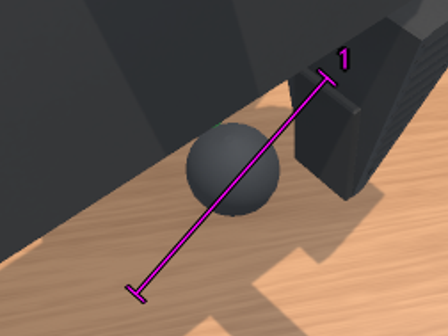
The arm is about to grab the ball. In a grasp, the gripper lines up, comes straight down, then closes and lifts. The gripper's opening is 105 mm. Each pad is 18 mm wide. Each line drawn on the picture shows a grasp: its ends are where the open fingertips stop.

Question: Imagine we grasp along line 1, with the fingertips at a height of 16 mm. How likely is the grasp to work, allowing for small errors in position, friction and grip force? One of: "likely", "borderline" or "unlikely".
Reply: likely
